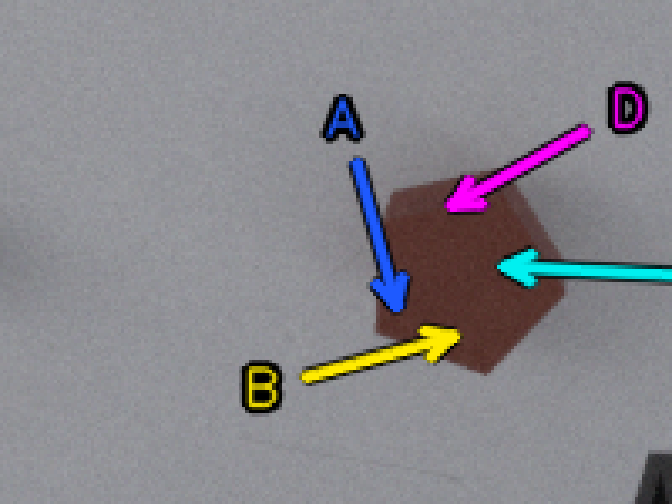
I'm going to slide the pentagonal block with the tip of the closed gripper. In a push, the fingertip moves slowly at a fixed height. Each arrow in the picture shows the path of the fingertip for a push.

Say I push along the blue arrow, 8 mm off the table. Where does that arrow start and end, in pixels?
From (357, 163) to (396, 306)

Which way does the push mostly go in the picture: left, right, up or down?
down

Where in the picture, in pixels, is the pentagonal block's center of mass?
(465, 267)

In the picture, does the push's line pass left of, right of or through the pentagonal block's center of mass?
Left of it

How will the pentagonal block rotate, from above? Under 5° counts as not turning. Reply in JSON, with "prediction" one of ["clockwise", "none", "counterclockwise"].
{"prediction": "counterclockwise"}
